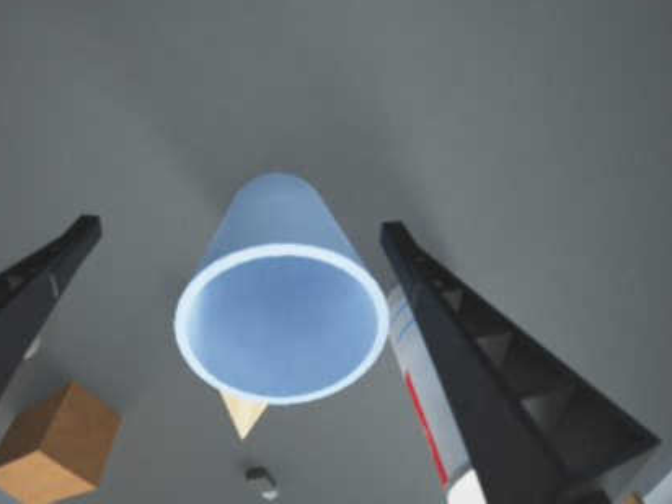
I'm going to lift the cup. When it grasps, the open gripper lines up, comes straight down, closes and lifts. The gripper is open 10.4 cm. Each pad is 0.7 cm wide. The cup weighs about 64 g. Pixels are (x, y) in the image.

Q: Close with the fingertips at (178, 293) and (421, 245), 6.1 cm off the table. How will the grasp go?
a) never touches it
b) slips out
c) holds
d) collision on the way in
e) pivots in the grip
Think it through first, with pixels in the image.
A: Way in: clear.
The fingers overlap it by 3.8 cm from their tips.
Width at the pads: 7.0 cm
Once gripped, the pads press on it head-on.
Weight: about 64 g
Center of mass: (279, 261), 0.2 cm horizontally from the middle of where it's gripped
The pads can hold that.
Answer: c
